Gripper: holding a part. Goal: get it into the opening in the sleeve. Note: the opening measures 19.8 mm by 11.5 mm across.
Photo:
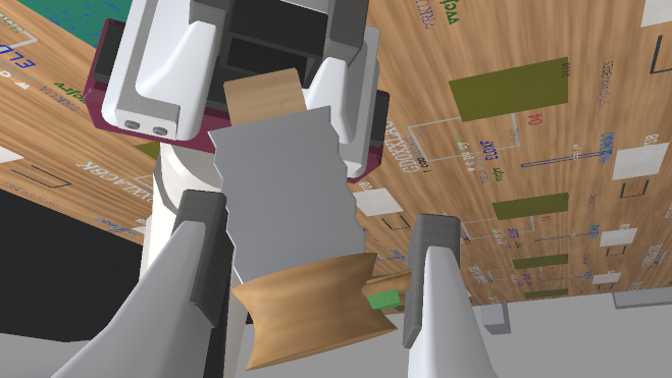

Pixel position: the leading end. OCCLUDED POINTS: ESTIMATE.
x=262, y=84
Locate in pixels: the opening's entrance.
x=269, y=62
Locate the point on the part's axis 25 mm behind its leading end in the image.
x=283, y=177
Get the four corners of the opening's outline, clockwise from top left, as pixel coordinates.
x=232, y=37, x=315, y=59, x=303, y=84, x=226, y=64
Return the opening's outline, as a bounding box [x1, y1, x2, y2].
[226, 37, 315, 84]
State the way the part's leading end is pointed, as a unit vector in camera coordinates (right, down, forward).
[-0.26, -0.90, 0.34]
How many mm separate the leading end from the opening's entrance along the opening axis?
6 mm
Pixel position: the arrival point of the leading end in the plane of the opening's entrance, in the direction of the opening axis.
x=265, y=64
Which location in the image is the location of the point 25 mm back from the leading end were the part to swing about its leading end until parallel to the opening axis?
x=244, y=176
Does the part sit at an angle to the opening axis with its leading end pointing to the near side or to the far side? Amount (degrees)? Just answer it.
1 degree to the near side
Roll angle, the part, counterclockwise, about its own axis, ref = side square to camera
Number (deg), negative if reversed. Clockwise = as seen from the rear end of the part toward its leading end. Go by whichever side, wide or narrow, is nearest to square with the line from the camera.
0
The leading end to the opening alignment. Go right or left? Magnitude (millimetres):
1 mm right
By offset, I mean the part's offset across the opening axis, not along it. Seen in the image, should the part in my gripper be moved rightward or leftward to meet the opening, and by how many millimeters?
Rightward, 1 mm
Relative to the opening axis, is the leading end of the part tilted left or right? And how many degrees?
20 degrees left
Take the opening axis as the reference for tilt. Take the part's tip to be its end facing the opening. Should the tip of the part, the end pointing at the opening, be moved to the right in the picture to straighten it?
Yes
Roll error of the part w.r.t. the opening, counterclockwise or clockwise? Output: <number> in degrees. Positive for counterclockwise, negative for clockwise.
17
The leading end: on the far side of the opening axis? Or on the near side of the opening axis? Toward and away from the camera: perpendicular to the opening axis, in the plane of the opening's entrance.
Far side
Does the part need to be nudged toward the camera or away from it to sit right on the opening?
Toward it
